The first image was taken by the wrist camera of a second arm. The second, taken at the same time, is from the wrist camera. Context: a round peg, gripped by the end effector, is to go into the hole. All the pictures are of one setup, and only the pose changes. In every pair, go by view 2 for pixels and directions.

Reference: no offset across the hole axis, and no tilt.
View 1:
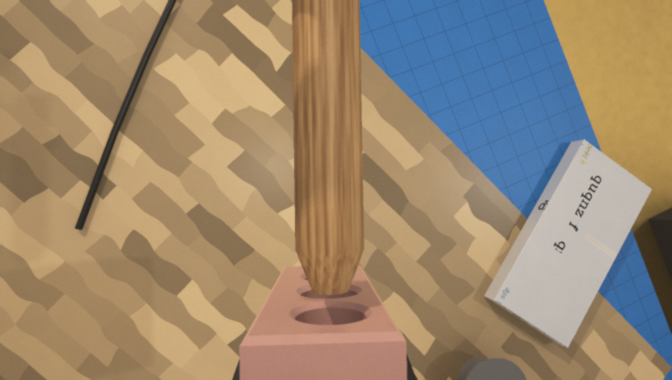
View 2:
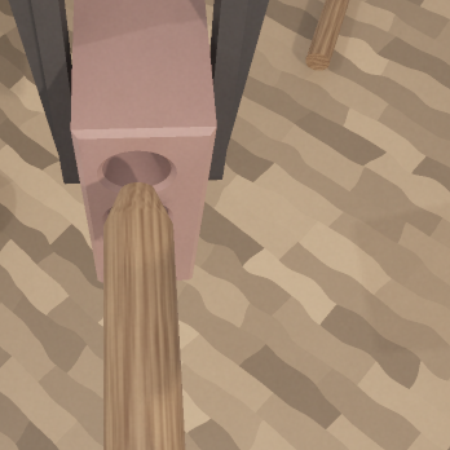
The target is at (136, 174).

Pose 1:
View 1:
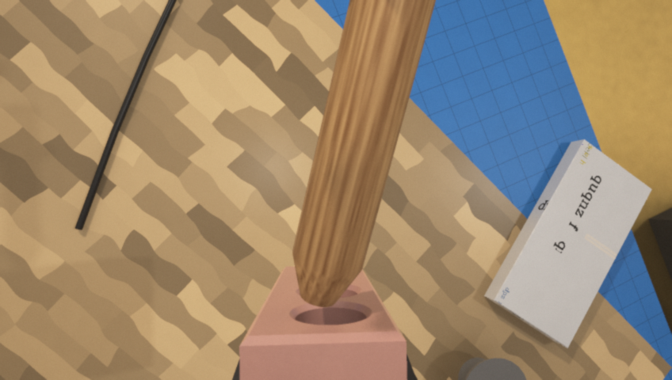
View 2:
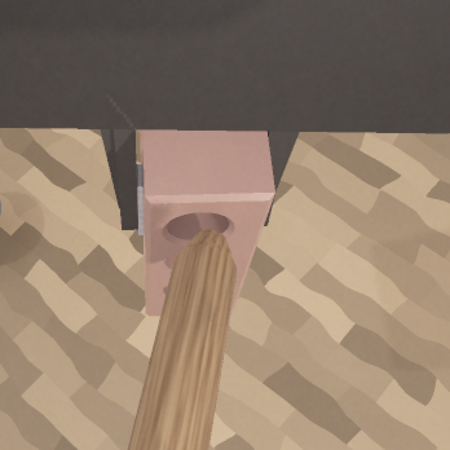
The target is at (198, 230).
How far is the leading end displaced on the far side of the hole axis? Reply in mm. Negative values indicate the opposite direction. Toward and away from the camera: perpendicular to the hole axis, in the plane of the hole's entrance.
-1
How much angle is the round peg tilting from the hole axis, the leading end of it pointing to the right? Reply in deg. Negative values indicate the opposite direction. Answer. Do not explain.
12.0

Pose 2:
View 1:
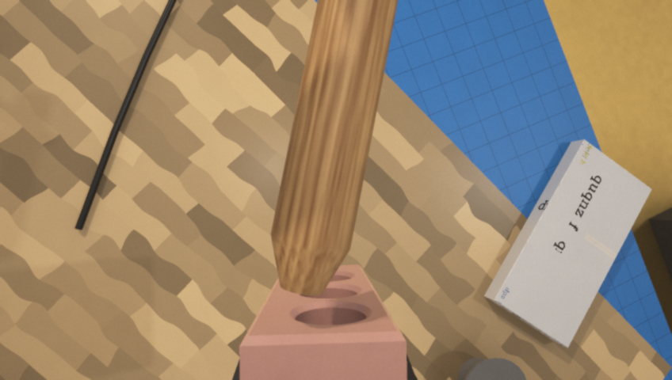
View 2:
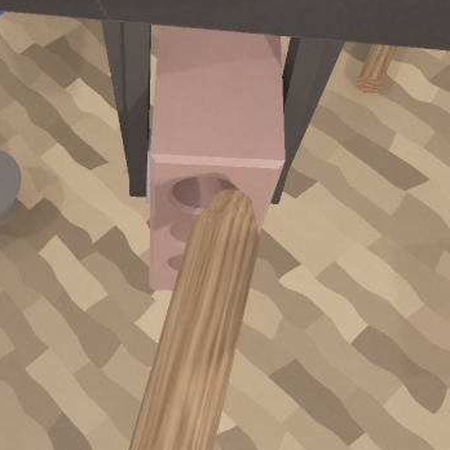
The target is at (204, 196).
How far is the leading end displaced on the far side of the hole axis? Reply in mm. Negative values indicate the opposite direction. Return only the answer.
-11
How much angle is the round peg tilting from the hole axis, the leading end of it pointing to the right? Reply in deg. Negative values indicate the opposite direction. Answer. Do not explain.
12.0
